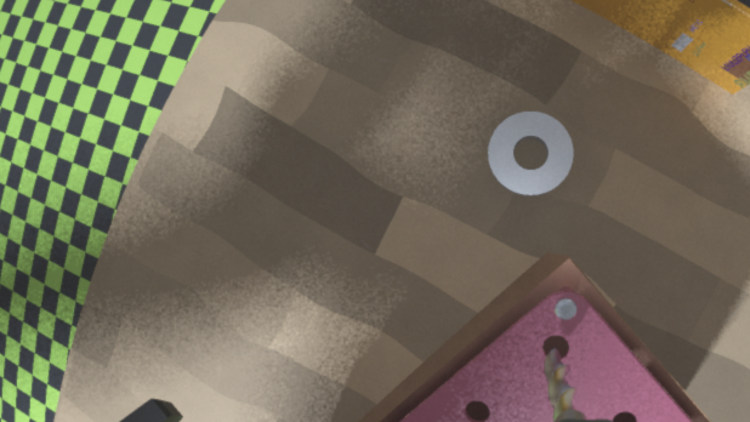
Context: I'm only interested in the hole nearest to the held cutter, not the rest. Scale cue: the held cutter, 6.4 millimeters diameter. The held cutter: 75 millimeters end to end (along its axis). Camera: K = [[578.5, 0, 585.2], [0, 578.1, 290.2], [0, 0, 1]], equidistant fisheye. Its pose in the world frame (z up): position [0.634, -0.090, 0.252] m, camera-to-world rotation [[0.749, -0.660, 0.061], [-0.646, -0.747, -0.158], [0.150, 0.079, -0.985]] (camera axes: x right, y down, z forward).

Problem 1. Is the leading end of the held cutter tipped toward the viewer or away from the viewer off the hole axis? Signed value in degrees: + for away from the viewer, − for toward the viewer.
1

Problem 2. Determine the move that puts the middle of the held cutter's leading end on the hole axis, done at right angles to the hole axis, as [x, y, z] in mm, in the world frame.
[0.4, 0.5, 0.1]

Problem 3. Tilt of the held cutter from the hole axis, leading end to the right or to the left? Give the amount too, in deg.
left, 5 degrees

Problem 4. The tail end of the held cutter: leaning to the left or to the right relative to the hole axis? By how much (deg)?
right, 5 degrees

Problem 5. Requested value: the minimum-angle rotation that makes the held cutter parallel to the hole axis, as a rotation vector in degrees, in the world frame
[-3, -4, 0]

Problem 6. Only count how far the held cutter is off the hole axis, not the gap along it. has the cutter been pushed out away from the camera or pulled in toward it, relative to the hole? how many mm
pushed out away from the camera, 0.7 mm

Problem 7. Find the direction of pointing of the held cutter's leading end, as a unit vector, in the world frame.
[0.08, 0.05, -1.00]

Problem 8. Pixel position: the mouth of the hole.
(555, 347)

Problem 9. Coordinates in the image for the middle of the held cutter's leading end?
(555, 360)

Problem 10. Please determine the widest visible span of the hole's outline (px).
27 px

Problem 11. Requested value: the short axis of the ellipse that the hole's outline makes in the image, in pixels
25 px

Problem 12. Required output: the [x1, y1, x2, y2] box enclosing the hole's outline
[542, 335, 569, 360]

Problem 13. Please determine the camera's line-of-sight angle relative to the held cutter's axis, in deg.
17 degrees

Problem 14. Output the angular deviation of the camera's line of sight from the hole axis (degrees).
16 degrees

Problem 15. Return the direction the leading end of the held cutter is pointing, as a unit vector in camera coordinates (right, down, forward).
[-0.12, -0.17, 0.98]

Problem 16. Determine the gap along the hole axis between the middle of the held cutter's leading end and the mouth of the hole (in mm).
9.1 mm

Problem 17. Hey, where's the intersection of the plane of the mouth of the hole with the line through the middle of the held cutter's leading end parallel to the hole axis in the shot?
(556, 350)

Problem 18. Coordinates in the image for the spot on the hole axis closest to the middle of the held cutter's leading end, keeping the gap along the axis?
(555, 357)

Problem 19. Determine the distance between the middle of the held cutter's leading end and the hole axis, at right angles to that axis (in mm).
0.7 mm

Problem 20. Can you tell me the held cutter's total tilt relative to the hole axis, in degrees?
5 degrees
